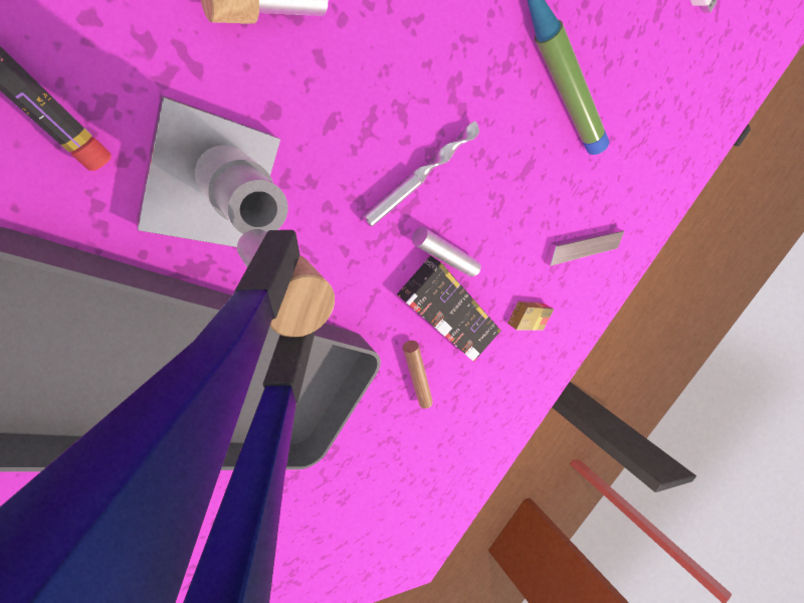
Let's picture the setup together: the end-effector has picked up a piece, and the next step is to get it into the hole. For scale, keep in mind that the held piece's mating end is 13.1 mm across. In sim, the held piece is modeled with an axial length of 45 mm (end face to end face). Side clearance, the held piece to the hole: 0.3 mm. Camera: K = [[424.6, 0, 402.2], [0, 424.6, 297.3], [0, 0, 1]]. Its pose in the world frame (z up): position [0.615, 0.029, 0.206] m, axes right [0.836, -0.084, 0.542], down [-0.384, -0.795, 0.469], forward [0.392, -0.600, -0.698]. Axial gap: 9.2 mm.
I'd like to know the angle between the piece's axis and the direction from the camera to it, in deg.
28°

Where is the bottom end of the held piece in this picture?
(256, 246)

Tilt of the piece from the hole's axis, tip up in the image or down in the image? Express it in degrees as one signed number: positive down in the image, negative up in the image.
0

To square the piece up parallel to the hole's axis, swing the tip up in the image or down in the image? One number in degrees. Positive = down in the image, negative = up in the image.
0

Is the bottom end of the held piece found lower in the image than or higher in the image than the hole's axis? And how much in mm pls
lower, 9.5 mm

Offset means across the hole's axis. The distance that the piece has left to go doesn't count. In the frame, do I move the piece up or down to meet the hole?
up

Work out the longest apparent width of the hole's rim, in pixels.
38 px

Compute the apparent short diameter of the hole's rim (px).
36 px

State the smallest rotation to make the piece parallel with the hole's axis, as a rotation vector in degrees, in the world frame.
[0, 0, 0]

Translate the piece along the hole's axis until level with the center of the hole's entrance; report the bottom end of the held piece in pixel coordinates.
(248, 236)

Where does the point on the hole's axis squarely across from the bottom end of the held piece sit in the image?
(267, 218)

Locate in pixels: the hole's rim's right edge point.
(277, 205)

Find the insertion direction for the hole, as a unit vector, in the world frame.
[0.00, 0.00, -1.00]

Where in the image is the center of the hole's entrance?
(259, 209)
